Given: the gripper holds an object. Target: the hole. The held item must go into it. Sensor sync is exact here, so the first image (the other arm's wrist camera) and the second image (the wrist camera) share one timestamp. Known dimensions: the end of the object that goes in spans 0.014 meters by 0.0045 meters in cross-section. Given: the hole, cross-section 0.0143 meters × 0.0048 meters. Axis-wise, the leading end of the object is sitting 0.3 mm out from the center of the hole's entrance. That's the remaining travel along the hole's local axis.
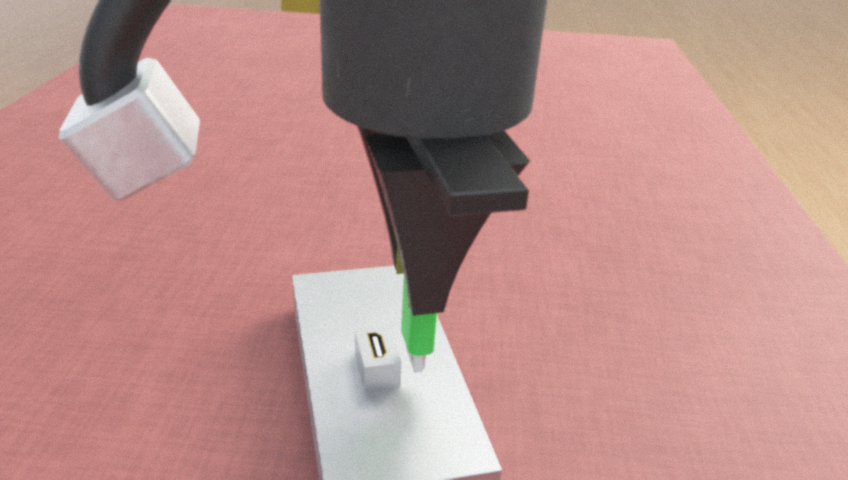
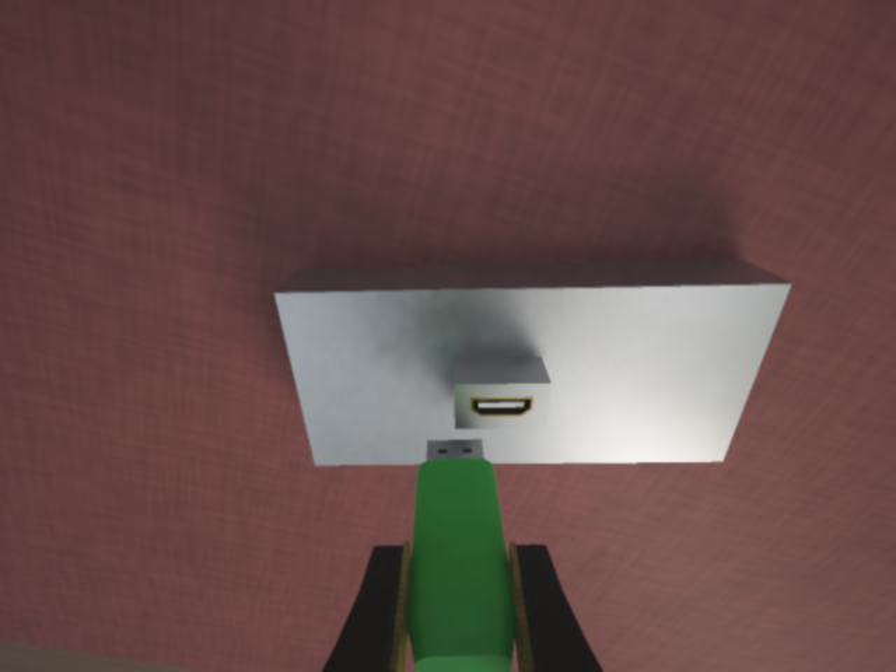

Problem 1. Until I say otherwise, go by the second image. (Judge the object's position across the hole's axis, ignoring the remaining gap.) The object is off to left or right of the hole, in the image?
Left
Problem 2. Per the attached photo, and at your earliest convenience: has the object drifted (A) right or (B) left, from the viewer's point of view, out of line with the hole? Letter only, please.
B
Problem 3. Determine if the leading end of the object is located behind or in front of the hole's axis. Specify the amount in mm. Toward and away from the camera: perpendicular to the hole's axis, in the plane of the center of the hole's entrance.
11.2 mm behind
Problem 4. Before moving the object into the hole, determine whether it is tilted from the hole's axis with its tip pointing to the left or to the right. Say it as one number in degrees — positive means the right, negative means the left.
-1
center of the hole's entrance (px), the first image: (377, 344)
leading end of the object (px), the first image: (415, 360)
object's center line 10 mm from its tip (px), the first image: (417, 338)
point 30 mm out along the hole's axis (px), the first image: (378, 278)
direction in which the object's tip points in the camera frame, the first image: [-0.06, 0.86, 0.50]
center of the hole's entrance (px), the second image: (501, 407)
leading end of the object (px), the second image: (454, 445)
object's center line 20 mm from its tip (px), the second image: (457, 511)
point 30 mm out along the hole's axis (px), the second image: (518, 509)
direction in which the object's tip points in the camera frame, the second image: [-0.02, -0.48, 0.88]
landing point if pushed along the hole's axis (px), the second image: (454, 444)
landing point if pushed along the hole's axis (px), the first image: (415, 361)
